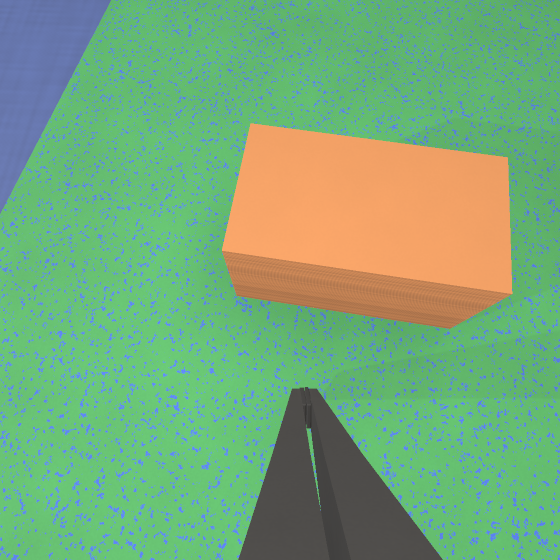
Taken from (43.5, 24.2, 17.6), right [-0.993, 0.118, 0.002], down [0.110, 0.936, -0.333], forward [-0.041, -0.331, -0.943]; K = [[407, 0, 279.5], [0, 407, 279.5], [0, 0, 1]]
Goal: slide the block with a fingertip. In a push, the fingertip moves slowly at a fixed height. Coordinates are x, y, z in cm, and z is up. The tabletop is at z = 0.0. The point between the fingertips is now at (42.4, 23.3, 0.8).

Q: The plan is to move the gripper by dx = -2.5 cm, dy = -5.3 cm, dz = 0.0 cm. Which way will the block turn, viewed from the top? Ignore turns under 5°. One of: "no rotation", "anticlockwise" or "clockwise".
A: no rotation

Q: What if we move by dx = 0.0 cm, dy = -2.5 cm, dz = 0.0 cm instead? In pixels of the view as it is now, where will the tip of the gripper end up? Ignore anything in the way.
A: (295, 335)

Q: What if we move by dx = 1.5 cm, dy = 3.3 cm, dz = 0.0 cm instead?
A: (276, 495)
